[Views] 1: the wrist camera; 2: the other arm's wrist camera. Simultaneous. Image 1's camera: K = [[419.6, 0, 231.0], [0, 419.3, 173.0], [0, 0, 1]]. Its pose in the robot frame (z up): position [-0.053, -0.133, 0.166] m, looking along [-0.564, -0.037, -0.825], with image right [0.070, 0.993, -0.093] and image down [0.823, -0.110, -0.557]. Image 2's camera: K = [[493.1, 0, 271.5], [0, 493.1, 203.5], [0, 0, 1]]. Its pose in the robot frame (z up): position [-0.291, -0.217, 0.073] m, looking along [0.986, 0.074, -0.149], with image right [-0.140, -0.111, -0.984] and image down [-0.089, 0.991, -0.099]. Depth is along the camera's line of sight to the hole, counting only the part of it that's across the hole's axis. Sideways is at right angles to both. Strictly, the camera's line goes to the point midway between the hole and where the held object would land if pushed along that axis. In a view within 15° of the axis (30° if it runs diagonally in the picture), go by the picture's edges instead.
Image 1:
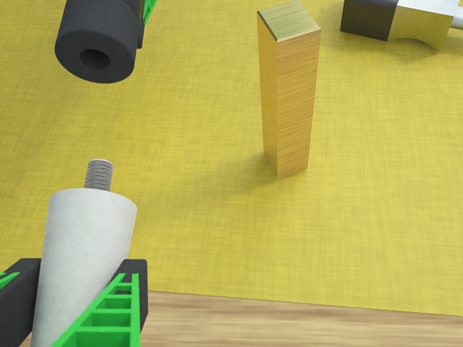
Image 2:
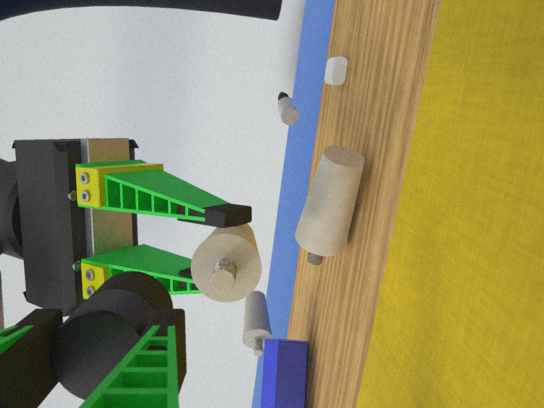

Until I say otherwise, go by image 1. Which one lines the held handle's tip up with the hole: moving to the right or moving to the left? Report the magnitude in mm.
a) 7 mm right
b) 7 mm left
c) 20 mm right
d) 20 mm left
b
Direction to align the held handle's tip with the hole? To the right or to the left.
Left
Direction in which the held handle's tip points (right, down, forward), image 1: [0.00, -0.89, 0.46]
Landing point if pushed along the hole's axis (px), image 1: (110, 107)
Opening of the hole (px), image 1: (95, 59)
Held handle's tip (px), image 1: (101, 164)
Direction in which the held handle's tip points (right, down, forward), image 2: [0.01, 0.16, -0.99]
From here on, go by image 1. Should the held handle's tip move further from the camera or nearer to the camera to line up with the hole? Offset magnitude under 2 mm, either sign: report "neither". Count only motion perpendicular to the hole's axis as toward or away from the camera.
Nearer
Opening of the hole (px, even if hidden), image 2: (134, 308)
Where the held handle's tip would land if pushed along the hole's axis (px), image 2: (216, 305)
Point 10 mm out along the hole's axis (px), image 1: (89, 87)
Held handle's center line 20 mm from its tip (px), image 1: (91, 224)
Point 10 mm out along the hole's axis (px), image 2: (142, 296)
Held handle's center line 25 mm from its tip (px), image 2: (228, 260)
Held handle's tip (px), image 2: (222, 281)
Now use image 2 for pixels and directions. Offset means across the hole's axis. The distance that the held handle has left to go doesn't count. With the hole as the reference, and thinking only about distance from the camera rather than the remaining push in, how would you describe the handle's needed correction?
Further from the camera
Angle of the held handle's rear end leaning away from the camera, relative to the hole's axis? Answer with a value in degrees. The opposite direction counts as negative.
0
